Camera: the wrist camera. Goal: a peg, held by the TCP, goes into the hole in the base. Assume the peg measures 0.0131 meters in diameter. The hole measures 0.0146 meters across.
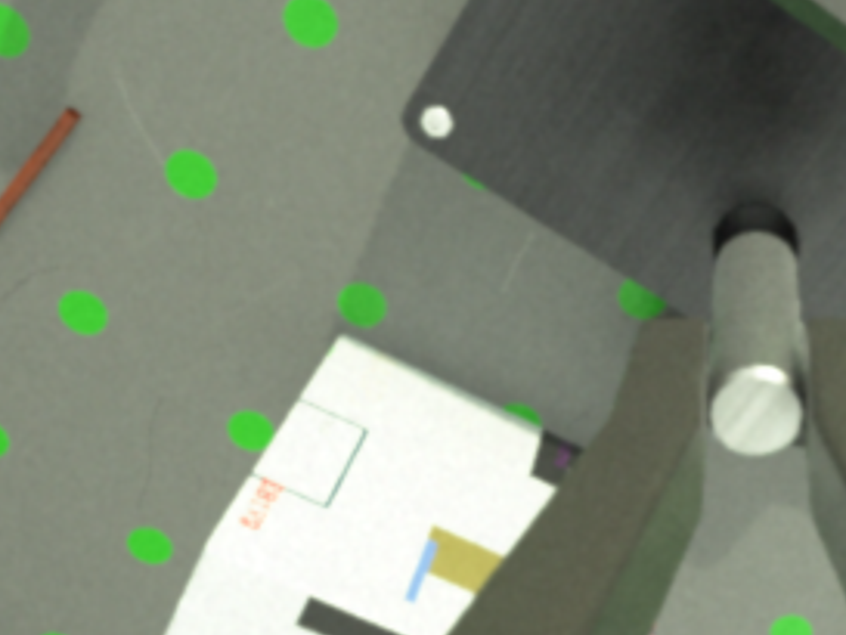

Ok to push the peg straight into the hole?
Yes. It's lined up and straight, so guide it straight in.
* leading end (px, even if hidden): [755, 268]
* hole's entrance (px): [755, 247]
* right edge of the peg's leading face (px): [791, 268]
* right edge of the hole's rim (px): [798, 247]
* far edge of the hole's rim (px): [755, 286]
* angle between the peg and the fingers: 0°
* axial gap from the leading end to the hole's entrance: 10 mm
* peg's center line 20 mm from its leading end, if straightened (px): [755, 320]
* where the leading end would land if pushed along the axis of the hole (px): [755, 246]
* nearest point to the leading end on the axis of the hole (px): [755, 269]
